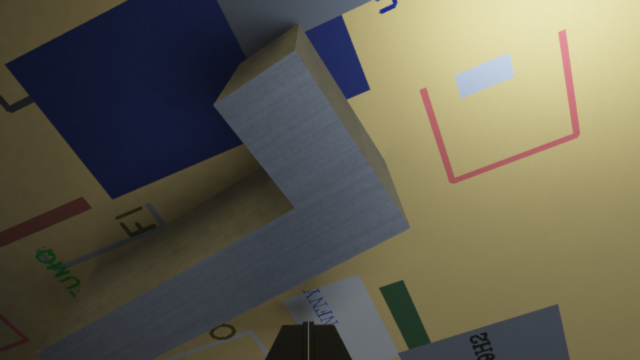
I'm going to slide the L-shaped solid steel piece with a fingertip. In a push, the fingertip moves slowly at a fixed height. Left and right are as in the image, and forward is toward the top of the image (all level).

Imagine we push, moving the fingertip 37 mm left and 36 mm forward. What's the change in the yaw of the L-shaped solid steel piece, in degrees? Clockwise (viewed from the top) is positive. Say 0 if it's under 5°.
32

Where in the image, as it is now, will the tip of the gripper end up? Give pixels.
[153, 241]
